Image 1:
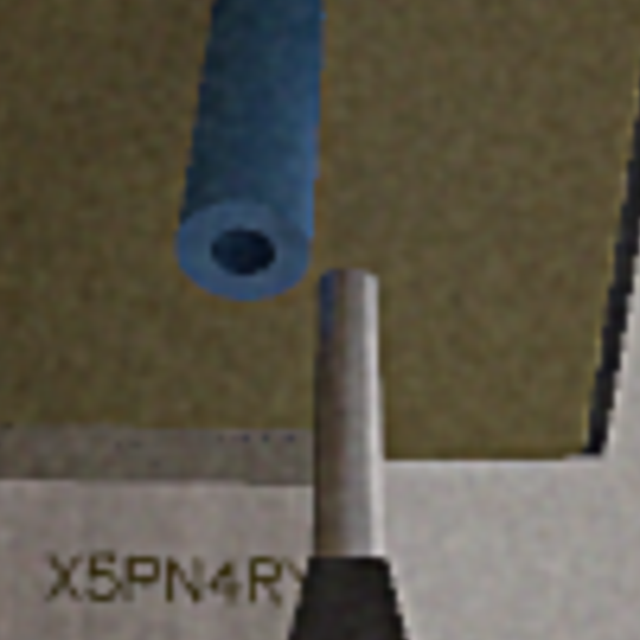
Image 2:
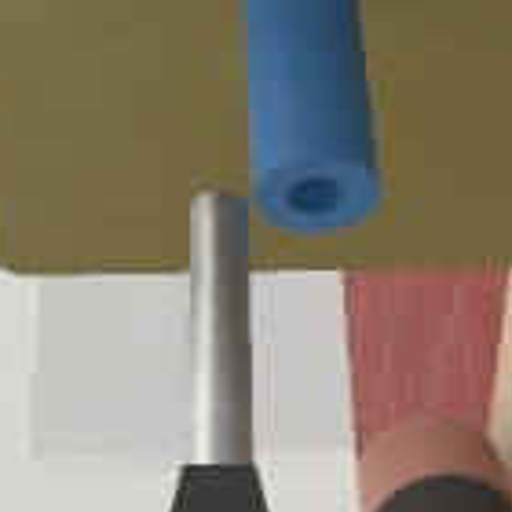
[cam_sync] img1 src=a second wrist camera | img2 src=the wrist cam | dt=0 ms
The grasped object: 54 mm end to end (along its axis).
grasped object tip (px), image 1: (347, 287)
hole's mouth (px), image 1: (243, 252)
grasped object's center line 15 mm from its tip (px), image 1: (346, 472)
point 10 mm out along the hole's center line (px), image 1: (231, 359)
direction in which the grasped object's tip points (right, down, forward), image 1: [0.00, -0.71, 0.70]
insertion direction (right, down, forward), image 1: [0.02, -0.65, 0.76]
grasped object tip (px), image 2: (220, 210)
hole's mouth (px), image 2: (317, 196)
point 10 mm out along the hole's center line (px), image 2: (326, 311)
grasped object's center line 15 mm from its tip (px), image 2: (220, 385)
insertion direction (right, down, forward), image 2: [-0.02, -0.76, 0.65]
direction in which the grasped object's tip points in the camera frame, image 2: [0.00, -0.71, 0.70]
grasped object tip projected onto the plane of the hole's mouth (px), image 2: (219, 187)
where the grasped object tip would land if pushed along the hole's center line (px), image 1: (347, 266)
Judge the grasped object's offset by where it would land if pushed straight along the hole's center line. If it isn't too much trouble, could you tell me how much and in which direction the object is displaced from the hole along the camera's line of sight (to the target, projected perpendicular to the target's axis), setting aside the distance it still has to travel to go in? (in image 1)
0.7 mm away from the camera
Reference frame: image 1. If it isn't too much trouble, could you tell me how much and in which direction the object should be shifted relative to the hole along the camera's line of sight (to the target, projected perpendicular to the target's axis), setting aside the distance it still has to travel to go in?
0.7 mm toward the camera
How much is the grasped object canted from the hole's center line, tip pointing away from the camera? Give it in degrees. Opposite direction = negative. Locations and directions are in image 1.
-4
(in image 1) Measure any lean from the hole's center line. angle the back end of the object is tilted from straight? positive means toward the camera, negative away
-4°
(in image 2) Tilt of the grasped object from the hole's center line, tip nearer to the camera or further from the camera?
further
